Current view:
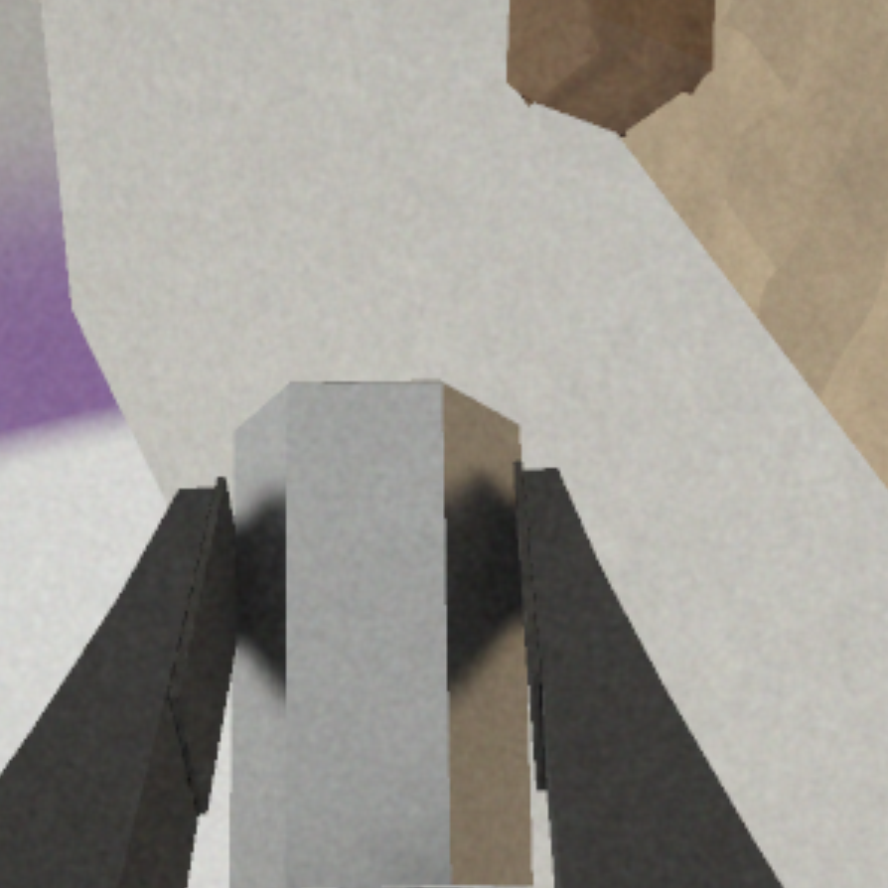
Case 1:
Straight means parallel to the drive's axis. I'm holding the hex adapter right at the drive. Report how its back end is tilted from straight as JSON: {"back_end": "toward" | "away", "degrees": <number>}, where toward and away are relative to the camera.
{"back_end": "toward", "degrees": 2}

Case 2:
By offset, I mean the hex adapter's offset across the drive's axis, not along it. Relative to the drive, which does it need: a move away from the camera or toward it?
toward

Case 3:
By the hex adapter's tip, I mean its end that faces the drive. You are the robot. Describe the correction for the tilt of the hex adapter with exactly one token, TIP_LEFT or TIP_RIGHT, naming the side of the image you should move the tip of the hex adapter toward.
TIP_RIGHT

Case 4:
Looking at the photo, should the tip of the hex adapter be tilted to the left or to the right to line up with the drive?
To the right.

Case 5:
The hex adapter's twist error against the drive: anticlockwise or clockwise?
The twist error is anticlockwise.

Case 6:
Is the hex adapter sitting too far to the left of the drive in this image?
Yes

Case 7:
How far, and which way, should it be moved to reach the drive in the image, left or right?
18.4 mm right
